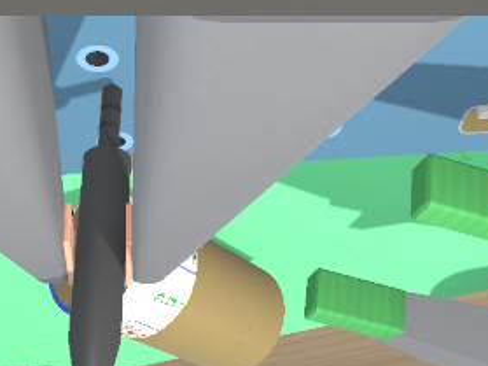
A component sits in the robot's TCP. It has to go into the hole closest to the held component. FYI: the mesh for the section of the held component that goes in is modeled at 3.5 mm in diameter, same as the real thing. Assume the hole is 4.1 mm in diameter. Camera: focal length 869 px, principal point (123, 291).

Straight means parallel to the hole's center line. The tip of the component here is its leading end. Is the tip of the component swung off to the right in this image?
Yes.
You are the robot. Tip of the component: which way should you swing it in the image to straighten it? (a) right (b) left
b
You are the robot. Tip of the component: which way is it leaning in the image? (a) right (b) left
a
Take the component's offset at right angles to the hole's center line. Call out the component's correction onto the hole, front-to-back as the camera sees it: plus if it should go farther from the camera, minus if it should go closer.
-6 mm
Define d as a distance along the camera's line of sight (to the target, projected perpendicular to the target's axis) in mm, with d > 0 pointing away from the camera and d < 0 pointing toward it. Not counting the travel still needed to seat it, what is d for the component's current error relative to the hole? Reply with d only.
6
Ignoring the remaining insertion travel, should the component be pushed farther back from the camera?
No.
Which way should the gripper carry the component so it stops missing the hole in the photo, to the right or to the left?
It should carry it to the left.
